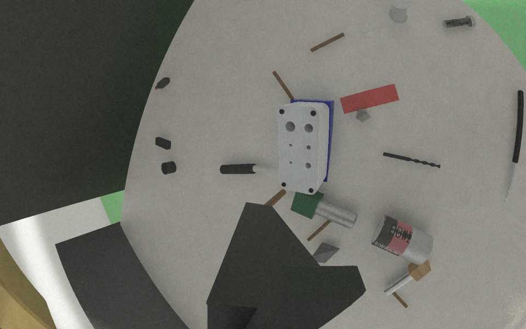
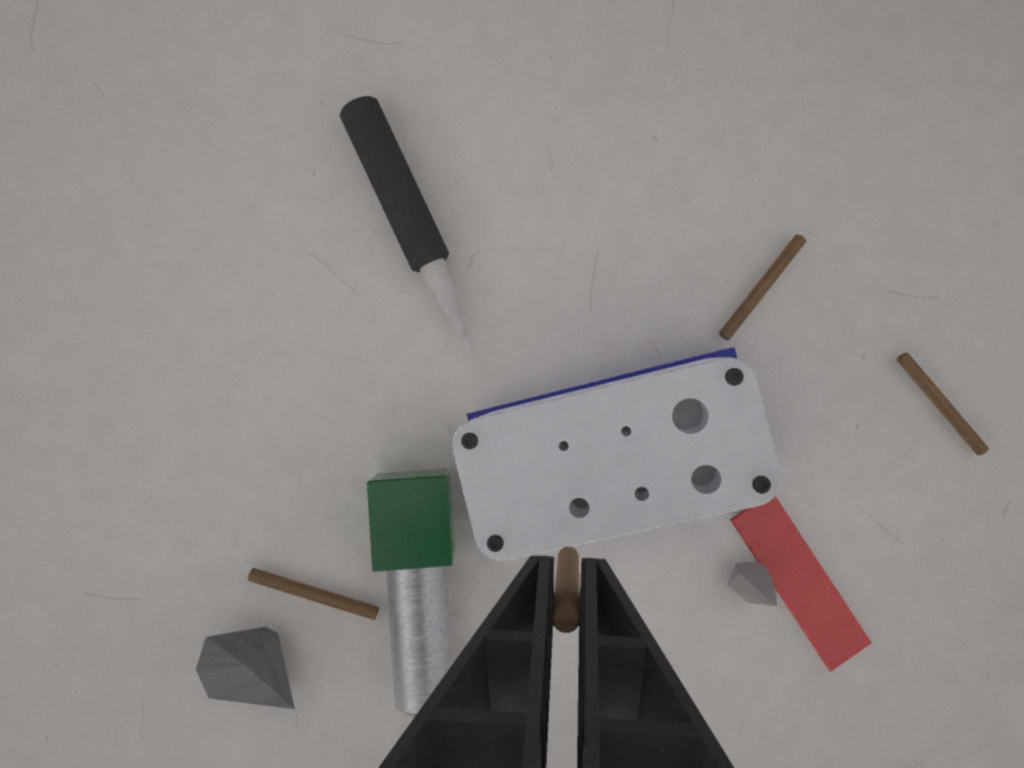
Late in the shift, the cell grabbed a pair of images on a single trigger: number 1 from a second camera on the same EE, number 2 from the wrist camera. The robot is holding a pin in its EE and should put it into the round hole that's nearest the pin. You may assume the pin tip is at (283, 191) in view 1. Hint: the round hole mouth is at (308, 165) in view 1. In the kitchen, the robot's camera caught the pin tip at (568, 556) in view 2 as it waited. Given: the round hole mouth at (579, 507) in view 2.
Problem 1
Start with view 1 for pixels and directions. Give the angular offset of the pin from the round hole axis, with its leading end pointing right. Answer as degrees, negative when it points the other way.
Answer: +1
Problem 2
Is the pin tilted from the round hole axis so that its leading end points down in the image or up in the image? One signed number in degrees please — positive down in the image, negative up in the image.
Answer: +4
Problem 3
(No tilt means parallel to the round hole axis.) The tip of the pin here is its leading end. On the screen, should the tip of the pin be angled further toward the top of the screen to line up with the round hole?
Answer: Yes
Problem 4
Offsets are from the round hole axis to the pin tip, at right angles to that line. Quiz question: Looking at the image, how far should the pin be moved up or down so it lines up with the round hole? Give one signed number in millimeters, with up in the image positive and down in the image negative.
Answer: -1 mm
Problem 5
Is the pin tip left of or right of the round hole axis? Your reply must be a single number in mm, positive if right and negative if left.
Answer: 0
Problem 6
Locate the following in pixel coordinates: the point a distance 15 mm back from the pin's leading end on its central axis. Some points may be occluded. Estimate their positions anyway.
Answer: (273, 201)
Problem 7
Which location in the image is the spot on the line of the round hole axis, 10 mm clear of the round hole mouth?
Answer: (304, 169)
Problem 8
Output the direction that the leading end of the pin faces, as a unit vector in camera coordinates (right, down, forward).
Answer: [0.55, -0.30, 0.78]
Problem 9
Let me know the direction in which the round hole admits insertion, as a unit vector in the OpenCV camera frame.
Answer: [0.54, -0.37, 0.76]
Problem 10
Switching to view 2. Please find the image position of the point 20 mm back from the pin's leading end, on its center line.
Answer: (567, 581)
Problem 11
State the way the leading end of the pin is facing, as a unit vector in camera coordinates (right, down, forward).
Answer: [0.08, 0.00, 1.00]
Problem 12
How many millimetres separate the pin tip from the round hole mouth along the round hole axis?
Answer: 51 mm
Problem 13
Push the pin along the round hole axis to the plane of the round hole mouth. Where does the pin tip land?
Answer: (581, 508)
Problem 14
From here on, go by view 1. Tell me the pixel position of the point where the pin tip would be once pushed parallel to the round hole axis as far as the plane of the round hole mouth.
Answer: (308, 164)
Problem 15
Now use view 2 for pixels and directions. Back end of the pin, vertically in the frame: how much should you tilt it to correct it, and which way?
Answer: 2°, down
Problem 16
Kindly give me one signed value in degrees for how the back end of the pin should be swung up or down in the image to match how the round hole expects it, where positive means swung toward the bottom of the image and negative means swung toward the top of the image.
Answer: +2°
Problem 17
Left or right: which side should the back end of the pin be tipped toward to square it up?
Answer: Left
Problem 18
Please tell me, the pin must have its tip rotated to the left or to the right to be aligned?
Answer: To the right.
